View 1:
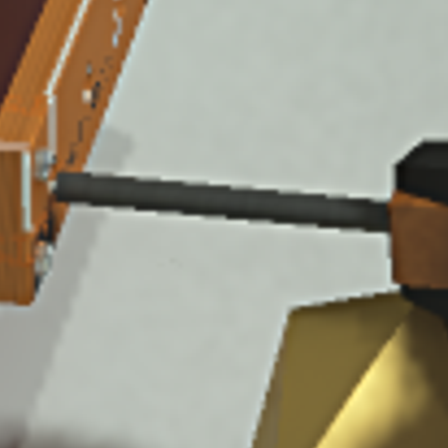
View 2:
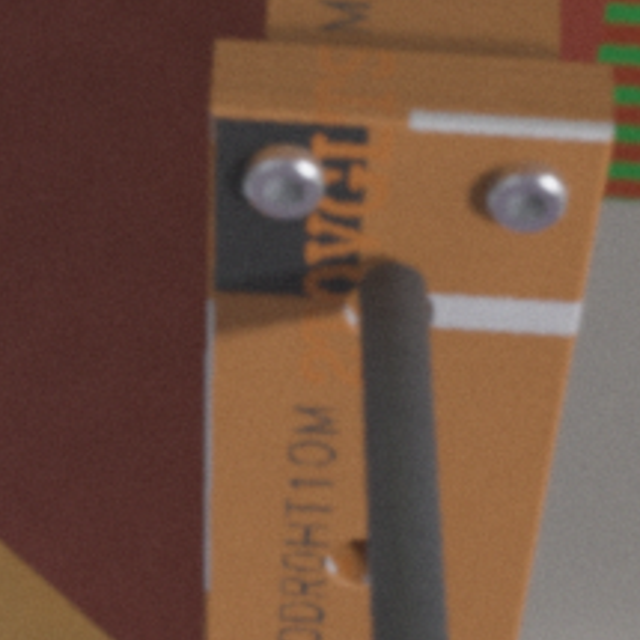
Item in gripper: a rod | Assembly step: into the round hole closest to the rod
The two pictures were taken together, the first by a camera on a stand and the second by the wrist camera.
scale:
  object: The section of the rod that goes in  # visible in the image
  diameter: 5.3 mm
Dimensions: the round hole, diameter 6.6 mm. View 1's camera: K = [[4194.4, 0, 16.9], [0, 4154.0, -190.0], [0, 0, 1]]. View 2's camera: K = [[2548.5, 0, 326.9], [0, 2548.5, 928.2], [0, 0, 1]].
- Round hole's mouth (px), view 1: (53,174)
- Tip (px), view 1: (57,186)
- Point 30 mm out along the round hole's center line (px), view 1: (236,189)
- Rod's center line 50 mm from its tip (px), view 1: (359,214)
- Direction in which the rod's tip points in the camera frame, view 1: [-0.95, -0.06, 0.30]
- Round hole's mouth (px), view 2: (389,312)
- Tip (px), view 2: (392,289)
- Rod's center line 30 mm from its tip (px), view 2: (407,582)
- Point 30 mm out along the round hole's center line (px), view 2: (378,627)
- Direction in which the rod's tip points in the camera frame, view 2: [-0.02, -0.81, 0.58]
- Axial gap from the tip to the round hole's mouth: 1 mm
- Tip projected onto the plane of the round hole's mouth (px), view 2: (392,275)
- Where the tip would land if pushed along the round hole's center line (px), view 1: (49,185)
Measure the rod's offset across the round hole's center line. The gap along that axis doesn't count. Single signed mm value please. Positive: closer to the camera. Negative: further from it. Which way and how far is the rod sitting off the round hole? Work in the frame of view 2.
4
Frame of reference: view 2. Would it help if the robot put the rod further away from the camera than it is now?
Yes
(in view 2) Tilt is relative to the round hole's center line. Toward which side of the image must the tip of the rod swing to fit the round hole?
Right
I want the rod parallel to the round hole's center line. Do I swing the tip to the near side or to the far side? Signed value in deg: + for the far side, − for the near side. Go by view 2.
-6
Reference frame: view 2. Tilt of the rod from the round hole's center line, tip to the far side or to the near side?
Far side
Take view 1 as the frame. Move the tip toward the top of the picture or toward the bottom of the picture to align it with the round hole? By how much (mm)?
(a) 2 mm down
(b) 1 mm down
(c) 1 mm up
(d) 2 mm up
d
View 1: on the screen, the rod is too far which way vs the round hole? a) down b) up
a
